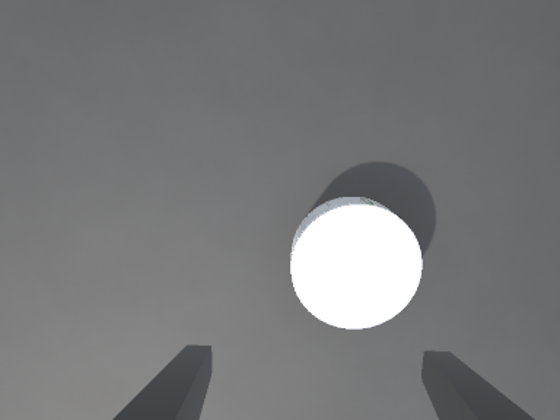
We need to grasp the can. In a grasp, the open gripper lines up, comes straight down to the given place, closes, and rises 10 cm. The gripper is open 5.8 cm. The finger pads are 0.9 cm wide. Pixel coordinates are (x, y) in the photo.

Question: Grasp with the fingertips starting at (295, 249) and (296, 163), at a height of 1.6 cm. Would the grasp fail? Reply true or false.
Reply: true
